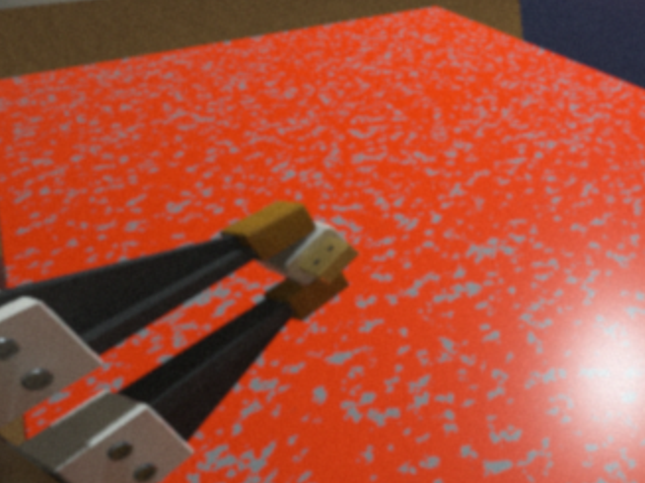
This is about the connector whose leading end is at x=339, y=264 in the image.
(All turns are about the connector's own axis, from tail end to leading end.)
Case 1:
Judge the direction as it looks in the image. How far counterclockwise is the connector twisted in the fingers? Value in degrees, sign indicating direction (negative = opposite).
16.9

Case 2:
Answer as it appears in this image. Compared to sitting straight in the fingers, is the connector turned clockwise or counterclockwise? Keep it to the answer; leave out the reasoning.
Counterclockwise

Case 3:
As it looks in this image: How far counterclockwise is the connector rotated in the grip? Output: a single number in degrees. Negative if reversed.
16.9
